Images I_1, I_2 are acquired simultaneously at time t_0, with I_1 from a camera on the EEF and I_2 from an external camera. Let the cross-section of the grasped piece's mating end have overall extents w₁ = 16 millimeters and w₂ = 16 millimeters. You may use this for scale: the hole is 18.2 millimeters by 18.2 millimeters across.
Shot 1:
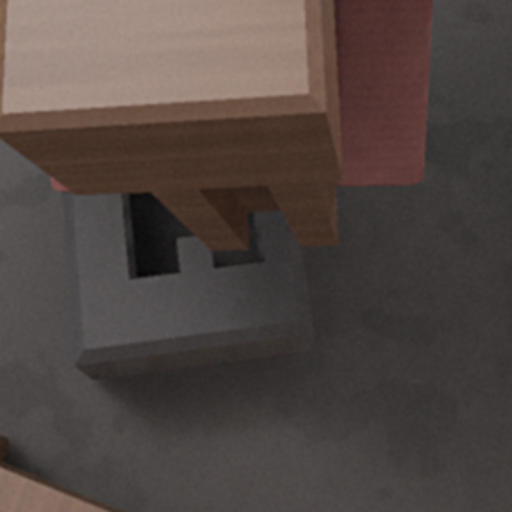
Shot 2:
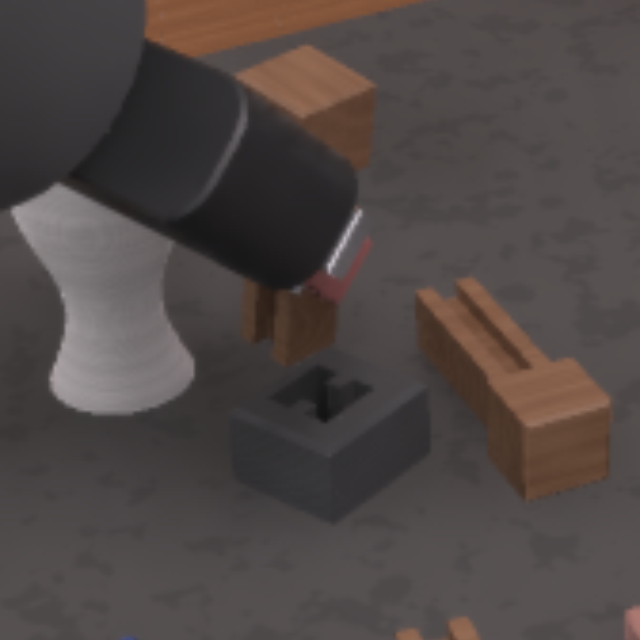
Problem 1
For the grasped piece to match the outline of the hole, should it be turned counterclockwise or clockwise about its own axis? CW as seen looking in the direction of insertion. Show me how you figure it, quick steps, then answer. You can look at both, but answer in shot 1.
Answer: Across its tip, its midline runs from [219, 189] to [327, 183]
Matched to the hole, that would run from [220, 195] to [327, 178]
So it's rolled about 6° clockwise
So: counterclockwise
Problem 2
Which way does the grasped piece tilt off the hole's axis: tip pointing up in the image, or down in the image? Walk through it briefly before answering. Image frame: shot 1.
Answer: Tip at [273, 186]
50 mm back along its center line: [208, 64]
If it were straight, that would be at [287, 39]
The difference has a component of 22.8 px down in the image
At about 10.72 px/mm, that's 22.8 / 10.72 = 2.1 mm
Its tail end leans asin(2.1 / 50) = 2° that way, so its tip points up in the image
So: up
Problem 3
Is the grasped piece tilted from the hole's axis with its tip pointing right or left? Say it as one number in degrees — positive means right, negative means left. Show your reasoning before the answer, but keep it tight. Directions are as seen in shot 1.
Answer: Tip at [273, 186]
50 mm back along its center line: [208, 64]
If it were straight, that would be at [287, 39]
The difference has a component of 78.9 px left
At about 11.49 px/mm, that's 78.9 / 11.49 = 6.9 mm
Its tail end leans asin(6.9 / 50) = 8° that way, so its tip points right
So: 8
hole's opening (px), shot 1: [189, 204]
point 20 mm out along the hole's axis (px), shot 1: [181, 163]
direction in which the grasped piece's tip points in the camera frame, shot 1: [0.14, 0.33, 0.93]
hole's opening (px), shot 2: [321, 393]
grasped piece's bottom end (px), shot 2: [287, 342]
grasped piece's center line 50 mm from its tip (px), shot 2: [299, 164]
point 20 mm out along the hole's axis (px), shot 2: [316, 321]
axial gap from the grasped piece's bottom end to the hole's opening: 9.4 mm
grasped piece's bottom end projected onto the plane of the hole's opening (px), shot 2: [290, 375]
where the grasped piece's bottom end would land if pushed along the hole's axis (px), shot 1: [271, 204]
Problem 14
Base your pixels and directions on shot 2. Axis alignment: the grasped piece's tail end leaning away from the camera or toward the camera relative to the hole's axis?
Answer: toward
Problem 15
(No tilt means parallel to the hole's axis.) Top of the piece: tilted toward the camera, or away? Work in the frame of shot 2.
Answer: Toward
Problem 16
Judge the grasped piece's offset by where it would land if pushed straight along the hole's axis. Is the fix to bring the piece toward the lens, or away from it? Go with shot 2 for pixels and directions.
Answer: Toward the lens, 8.7 mm.
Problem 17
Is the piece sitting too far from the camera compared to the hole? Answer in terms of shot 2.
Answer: Yes
